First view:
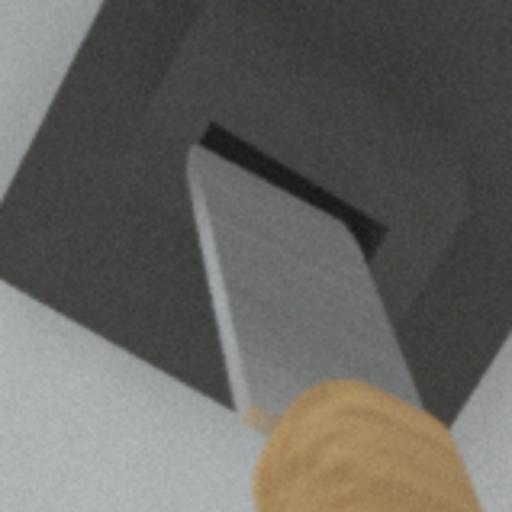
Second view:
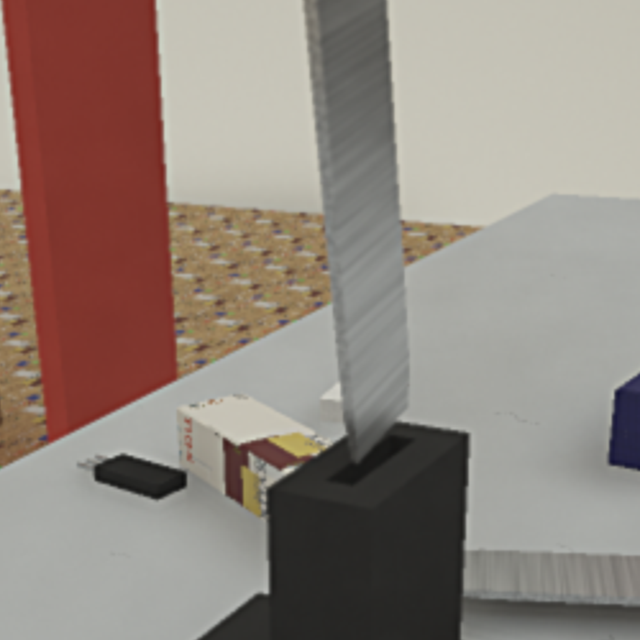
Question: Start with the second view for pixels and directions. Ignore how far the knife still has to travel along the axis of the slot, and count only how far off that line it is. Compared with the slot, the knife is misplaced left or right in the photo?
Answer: Right
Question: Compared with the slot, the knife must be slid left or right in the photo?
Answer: Left
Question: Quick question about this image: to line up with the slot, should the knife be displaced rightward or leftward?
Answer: It should be displaced leftward.
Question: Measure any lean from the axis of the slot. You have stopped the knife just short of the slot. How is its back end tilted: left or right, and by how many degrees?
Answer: Left, 5°
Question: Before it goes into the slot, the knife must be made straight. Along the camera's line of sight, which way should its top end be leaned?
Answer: Away from the camera
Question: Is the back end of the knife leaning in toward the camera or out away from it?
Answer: toward
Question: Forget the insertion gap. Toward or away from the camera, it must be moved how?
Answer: Toward the camera
